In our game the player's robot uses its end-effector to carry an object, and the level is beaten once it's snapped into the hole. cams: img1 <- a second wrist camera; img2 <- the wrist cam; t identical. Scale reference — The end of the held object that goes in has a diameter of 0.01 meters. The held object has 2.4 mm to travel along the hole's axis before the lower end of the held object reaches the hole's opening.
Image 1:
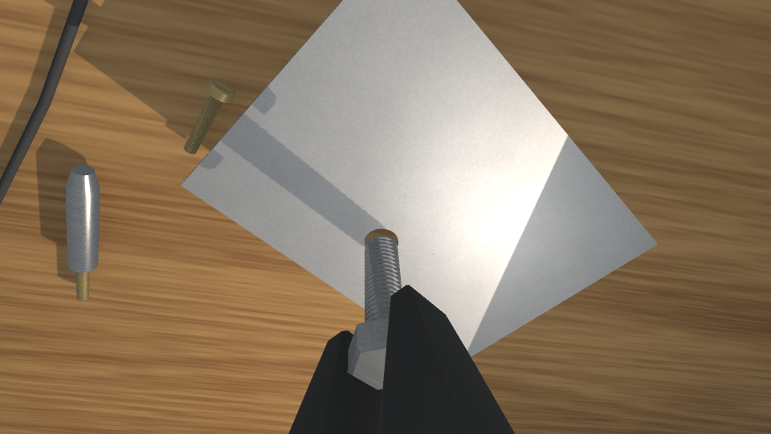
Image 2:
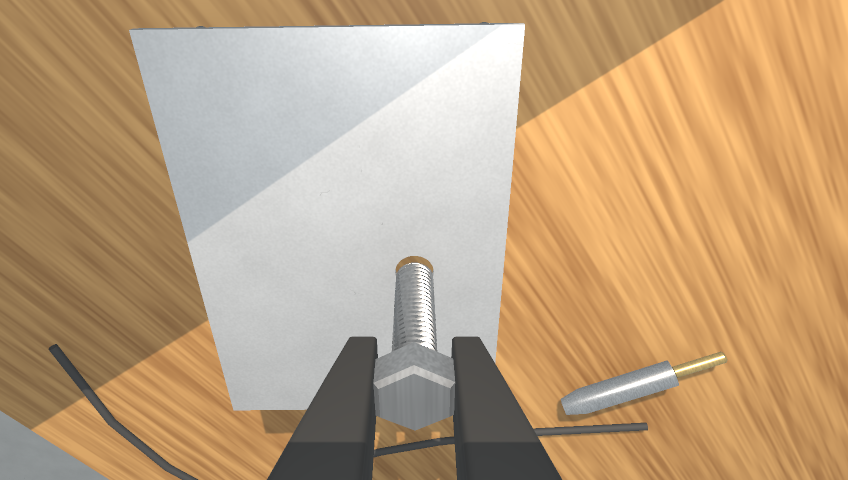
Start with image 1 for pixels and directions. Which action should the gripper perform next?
It's lined up and straight, so guide it straight in.

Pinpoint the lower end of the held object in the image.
[381, 247]

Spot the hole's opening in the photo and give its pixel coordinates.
[381, 242]

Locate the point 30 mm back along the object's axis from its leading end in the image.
[384, 325]

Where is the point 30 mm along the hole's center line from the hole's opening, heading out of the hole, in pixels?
[384, 318]

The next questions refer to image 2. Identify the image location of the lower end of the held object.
[414, 277]

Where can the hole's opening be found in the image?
[414, 271]

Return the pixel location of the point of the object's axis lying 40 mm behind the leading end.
[414, 394]

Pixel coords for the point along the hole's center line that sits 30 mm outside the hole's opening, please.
[414, 350]

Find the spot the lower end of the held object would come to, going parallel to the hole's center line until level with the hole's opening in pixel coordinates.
[414, 272]

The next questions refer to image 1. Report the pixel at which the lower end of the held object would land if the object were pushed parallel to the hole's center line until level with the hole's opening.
[381, 242]
